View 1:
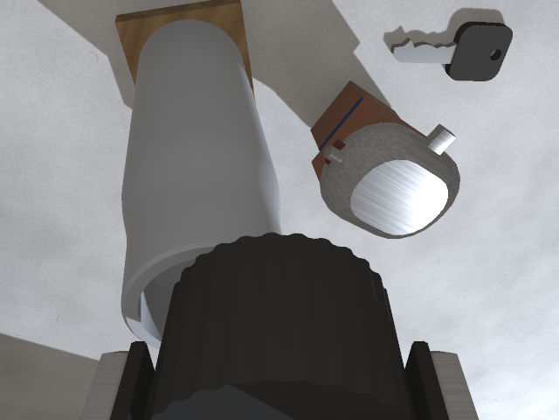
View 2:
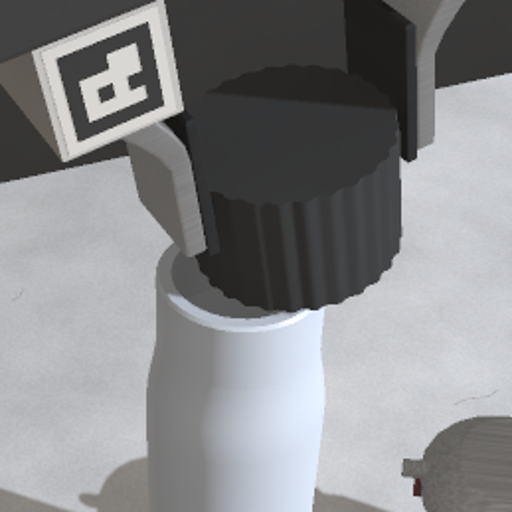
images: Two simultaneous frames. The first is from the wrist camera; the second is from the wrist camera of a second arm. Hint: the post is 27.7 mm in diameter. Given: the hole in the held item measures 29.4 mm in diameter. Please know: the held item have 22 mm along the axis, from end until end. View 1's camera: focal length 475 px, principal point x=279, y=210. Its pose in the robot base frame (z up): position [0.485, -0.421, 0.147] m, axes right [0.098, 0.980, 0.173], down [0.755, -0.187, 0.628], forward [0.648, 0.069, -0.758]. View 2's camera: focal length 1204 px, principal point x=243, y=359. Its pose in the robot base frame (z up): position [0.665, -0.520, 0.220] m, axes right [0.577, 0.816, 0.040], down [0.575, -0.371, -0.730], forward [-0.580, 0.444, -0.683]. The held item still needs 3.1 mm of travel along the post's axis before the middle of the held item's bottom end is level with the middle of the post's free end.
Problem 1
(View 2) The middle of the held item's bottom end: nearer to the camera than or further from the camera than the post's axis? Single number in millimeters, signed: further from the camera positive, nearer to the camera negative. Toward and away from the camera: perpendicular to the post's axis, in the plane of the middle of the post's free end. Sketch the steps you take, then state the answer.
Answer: View 2: leading end at x=297, y=237, post at x=241, y=272
View 1: leading end at x=279, y=312, post at x=211, y=307
Let g be the gap along the axis, d the offset away from view 2's camera, and s the offset to the right in view 2
s ≈ 8.5 mm
In view 2 it looks 6.0 mm out along the axis: 0.78 g + 0.63 d - 0.02 s = 6.0
In view 1 it looks 1.9 mm out along the axis: 0.77 g - 0.55 d + 0.33 s = 1.9
Solving: g = 3.1 mm, d = 6.0 mm
Answer: 6.0

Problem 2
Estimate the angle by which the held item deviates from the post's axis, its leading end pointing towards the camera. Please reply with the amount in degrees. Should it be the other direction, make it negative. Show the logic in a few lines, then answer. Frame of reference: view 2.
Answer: Leading end at x=297, y=237
20 mm back along its center line: x=286, y=139
If it were straight, that would be at x=306, y=132
The difference has a component of 6.7 px nearer to the camera
At about 3.62 px/mm, that's 6.7 / 3.62 = 1.9 mm
Its tail end leans asin(1.9 / 20) = 5° that way, so its leading end points further from the camera
Answer: -5

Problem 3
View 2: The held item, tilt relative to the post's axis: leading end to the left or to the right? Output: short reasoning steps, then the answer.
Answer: Leading end at x=297, y=237
20 mm back along its center line: x=286, y=139
If it were straight, that would be at x=306, y=132
The difference has a component of 19.5 px to the left
At about 6.64 px/mm, that's 19.5 / 6.64 = 2.9 mm
Its tail end leans asin(2.9 / 20) = 8° that way, so its leading end points to the right
Answer: Right
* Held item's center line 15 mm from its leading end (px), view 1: x=279, y=402
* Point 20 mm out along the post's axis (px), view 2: x=247, y=167
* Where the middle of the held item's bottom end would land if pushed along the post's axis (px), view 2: x=296, y=252
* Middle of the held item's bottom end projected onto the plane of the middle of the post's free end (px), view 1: x=276, y=297
